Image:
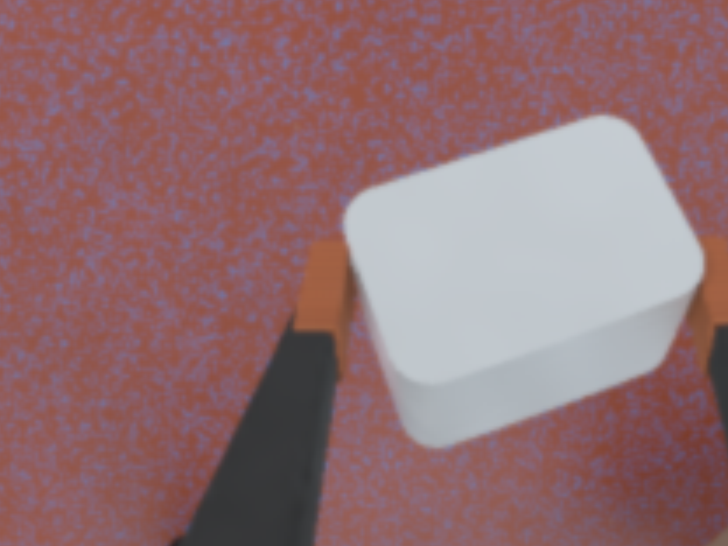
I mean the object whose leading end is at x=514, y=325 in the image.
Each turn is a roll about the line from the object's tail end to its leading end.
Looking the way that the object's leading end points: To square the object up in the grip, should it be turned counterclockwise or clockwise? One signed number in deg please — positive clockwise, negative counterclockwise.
20
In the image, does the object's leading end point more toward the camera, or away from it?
Away
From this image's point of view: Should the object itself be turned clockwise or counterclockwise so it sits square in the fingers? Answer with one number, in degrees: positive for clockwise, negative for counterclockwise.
20
